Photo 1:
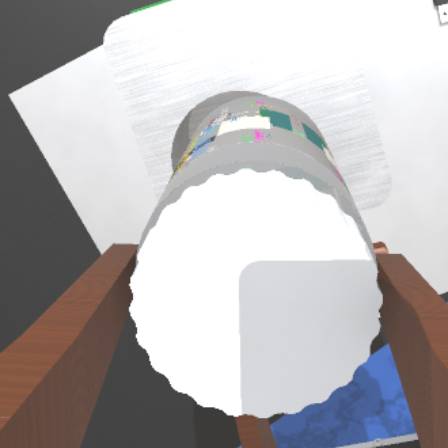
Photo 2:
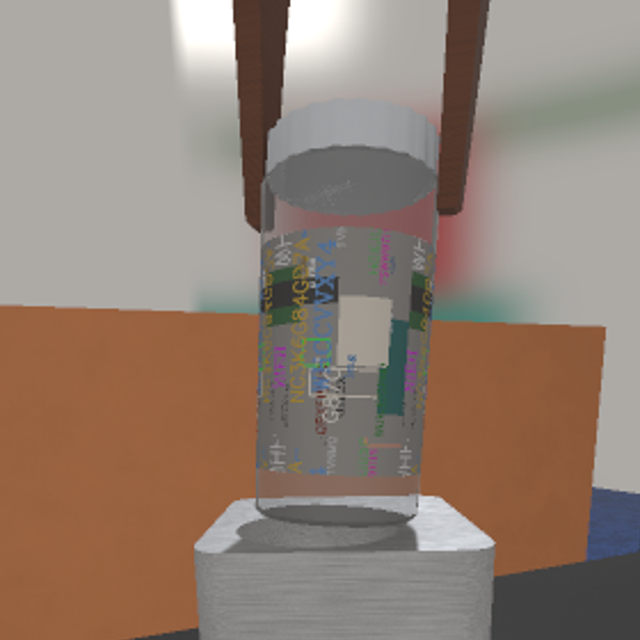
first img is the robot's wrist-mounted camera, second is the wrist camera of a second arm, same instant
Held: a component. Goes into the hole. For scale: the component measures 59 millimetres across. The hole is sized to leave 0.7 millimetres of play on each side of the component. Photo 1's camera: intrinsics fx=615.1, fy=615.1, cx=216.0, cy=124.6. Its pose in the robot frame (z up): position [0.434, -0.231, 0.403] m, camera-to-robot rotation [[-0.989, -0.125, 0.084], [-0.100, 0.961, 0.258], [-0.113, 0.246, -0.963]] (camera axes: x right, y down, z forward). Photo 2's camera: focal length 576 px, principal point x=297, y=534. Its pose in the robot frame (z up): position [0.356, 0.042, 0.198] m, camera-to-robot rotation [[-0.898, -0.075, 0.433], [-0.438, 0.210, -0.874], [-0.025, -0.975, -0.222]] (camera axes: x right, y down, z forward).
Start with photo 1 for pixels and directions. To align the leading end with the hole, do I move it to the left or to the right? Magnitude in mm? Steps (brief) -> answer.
Leading end at x=257, y=164, hole at x=240, y=160
Gap along the axis ≈ 5.4 mm
Pushed straight in, it lands at x=258, y=160
Its miss has a component of 16.9 px to the right
Scale that way ≈ 2.35 px/mm
Offset = 16.9 / 2.35 = 7.2 mm
Final answer: Left, 7.2 mm
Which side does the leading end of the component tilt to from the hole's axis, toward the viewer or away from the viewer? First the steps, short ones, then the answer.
Leading end at x=257, y=164
50 mm back along its center line: x=256, y=202
If it were straight, that would be at x=250, y=210
The difference has a component of 9.0 px toward the viewer
At about 2.76 px/mm, that's 9.0 / 2.76 = 3.3 mm
Its tail end leans asin(3.3 / 50) = 4° that way, so its leading end points away from the viewer
Final answer: Away
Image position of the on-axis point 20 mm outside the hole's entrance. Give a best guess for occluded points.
x=237, y=175
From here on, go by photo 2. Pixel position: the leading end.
x=335, y=514
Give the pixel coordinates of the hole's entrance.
x=316, y=527
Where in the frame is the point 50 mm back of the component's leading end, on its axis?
x=341, y=374
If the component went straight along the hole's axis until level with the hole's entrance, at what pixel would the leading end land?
x=335, y=528
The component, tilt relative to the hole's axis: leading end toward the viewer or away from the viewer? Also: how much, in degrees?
Toward, 3 degrees
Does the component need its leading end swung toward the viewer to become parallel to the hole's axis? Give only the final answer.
No
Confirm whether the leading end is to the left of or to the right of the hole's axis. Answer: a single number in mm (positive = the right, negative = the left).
6.9
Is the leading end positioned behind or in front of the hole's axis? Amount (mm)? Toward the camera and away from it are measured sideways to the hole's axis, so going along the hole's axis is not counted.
In front, 2.3 mm
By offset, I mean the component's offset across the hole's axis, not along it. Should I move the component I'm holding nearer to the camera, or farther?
I should move it farther.
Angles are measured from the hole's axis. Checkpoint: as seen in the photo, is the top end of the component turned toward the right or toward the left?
right
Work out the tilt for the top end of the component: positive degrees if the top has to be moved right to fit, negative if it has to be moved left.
-3°
